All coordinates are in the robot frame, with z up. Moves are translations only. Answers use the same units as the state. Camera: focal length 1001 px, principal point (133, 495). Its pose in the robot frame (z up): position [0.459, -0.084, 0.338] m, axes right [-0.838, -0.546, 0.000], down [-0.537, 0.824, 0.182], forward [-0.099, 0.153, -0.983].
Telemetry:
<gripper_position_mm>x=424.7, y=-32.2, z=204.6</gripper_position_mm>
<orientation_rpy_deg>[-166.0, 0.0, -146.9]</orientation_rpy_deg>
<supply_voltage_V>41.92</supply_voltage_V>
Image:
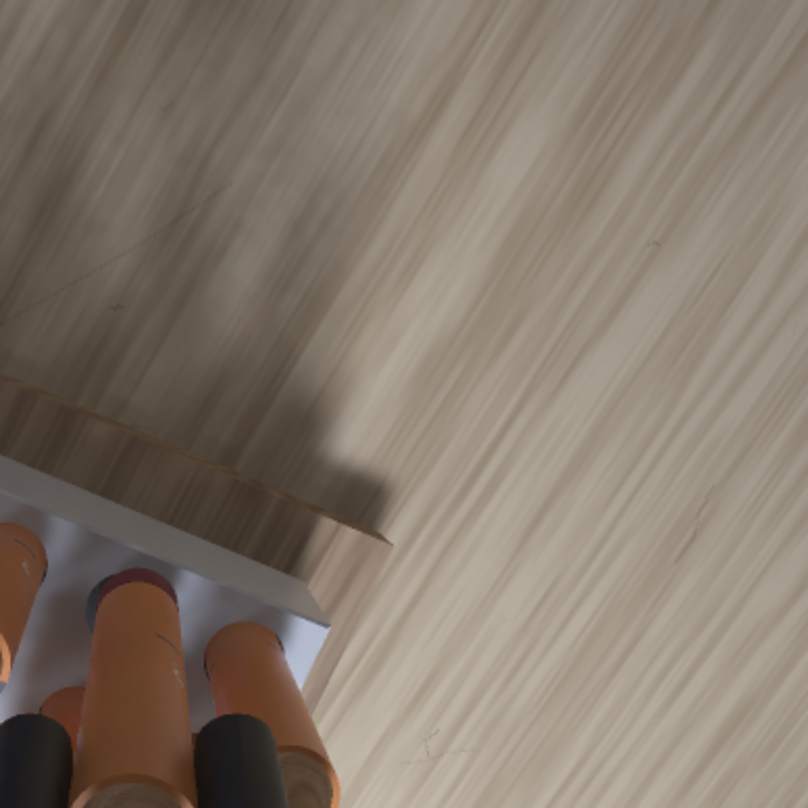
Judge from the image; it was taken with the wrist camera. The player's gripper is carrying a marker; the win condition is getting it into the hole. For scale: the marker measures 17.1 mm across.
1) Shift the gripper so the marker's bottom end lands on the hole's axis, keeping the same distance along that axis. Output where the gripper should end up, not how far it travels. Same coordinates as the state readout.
x=425.0, y=-27.9, z=204.6
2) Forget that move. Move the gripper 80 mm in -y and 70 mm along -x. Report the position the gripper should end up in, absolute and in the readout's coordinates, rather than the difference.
x=354.7, y=-112.2, z=204.6
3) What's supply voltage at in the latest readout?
41.92 V
